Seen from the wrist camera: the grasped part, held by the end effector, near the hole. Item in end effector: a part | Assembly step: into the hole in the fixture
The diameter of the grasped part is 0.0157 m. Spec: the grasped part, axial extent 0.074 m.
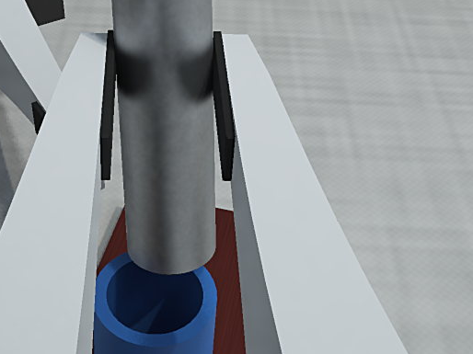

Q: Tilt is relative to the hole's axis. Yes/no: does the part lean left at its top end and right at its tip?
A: yes
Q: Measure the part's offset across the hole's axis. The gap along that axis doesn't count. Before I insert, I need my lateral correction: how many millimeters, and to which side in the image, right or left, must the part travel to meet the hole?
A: 2.8 mm, left
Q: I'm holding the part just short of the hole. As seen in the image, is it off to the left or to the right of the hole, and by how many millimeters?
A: To the right, 2.8 mm
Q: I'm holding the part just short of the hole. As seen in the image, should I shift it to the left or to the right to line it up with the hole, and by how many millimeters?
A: To the left, 2.8 mm
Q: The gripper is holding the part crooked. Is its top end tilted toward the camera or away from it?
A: away
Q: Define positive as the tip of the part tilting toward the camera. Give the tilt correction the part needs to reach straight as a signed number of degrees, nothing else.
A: -10
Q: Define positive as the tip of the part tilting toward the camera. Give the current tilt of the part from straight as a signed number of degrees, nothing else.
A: 10
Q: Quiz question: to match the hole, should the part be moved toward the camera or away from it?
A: Toward it
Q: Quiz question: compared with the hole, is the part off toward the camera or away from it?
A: Away from it
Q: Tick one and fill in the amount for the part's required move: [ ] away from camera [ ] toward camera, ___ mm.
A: Toward camera, 5.7 mm
